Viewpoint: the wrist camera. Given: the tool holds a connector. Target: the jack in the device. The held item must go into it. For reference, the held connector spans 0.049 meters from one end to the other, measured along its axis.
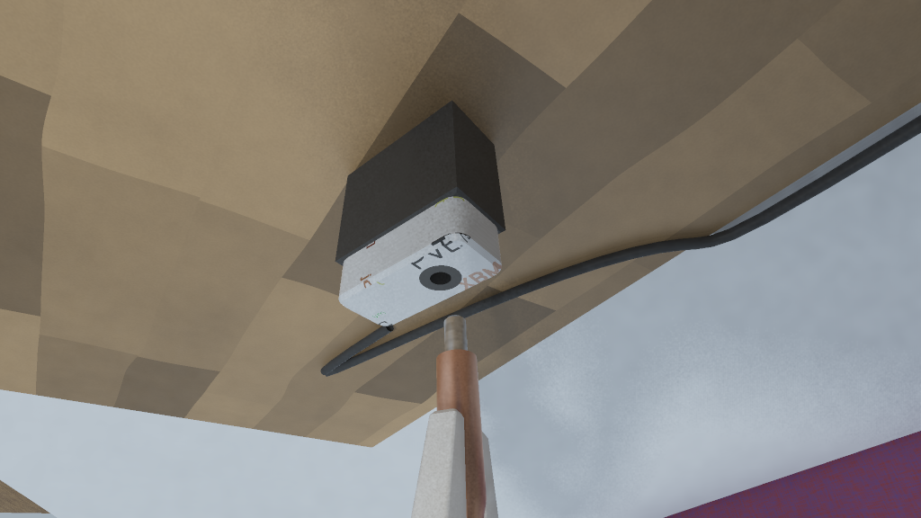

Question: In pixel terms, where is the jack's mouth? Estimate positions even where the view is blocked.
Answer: (440, 278)

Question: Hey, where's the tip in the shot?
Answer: (454, 318)

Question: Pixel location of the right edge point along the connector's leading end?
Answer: (462, 318)

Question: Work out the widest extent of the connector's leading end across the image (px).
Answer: 15

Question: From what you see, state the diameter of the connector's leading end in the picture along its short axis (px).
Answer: 8

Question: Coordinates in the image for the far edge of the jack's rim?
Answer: (440, 284)

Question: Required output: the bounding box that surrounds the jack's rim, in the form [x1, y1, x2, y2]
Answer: [429, 272, 451, 284]

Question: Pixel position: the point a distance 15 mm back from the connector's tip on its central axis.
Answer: (457, 374)

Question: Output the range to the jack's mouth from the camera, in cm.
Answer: 13.2 cm

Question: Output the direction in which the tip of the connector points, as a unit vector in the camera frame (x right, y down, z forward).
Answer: [-0.04, -0.79, 0.62]

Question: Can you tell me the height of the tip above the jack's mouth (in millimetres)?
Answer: 14

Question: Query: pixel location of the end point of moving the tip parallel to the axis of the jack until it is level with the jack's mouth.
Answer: (453, 274)

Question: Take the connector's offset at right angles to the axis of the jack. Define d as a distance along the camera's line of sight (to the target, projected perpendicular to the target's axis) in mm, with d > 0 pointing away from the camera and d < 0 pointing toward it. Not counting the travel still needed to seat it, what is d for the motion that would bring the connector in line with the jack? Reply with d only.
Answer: 2

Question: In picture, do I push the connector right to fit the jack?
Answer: No

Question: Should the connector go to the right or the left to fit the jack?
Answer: It should go to the left.
